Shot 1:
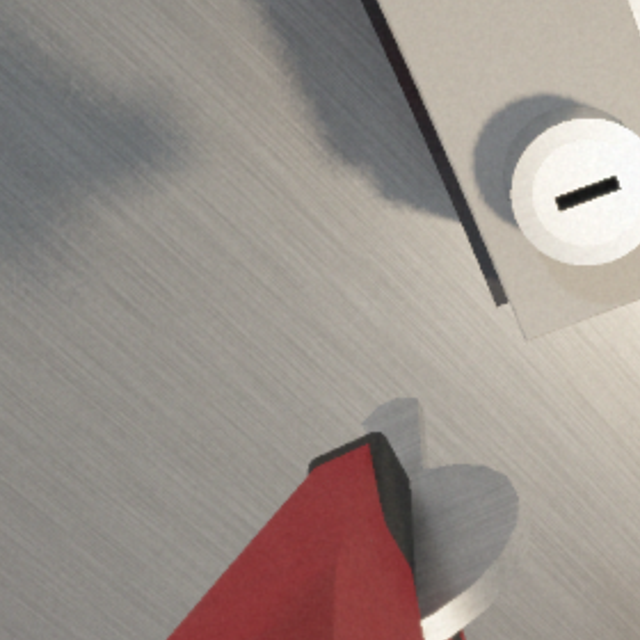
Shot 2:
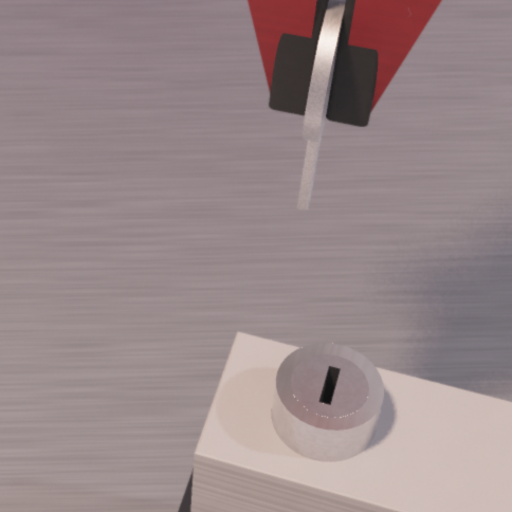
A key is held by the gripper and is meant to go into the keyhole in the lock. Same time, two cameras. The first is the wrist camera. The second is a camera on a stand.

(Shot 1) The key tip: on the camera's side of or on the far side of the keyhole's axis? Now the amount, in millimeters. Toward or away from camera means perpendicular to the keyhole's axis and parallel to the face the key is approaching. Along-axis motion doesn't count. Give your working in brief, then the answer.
Shot 1: tip at (390, 408), keyhole at (587, 193)
Shot 2: tip at (303, 204), keyhole at (329, 385)
Let g be the gap along the axis, d the offset away from shot 1's camera, and s the offset to the right in shot 1
s ≈ -31.3 mm
In shot 1 it looks 8.1 mm out along the axis: 0.3 g + 0.88 d + 0.37 s = 8.1
In shot 2 it looks 34.0 mm out along the axis: 0.61 g + 0.17 d - 0.78 s = 34.0
Solving: g = 10.5 mm, d = 18.8 mm
Answer: far side, 18.8 mm

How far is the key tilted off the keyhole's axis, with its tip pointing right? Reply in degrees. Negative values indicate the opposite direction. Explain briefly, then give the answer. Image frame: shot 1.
Tip at (390, 408)
10 mm back along its center line: (390, 442)
If it were straight, that would be at (389, 444)
The difference has a component of 1.4 px right
At about 8.29 px/mm, that's 1.4 / 8.29 = 0.2 mm
Its back end leans asin(0.2 / 10) = 1° that way, so its tip points left
Answer: -1

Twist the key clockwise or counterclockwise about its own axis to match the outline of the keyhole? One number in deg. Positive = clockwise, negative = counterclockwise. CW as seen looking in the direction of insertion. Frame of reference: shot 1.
3

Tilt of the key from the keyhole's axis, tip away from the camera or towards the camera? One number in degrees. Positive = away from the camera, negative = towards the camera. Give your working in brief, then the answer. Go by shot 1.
If it were straight, the key would be seen about 26° from end-on
It's seen about 24° from end-on
Its back end leans 26 - 24 = 2° towards the camera, so its tip points away from the camera
Answer: 2

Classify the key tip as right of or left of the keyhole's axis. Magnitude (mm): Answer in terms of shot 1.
left, 31.3 mm

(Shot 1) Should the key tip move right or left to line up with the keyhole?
right
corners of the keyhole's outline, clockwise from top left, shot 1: (553, 197), (616, 174), (621, 189), (559, 212)
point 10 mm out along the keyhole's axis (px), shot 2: (336, 351)
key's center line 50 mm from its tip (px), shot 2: (337, 3)
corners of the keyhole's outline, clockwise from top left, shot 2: (328, 365), (340, 368), (330, 405), (318, 402)
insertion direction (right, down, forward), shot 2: [0.01, 0.70, 0.72]
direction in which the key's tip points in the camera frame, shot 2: [0.00, 0.68, 0.73]
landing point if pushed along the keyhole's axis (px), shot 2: (298, 241)
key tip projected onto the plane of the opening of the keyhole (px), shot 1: (390, 373)

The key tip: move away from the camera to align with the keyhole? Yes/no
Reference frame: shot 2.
no

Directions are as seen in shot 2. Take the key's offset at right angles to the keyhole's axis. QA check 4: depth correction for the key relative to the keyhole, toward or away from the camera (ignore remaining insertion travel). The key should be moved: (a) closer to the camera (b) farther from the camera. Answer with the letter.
a
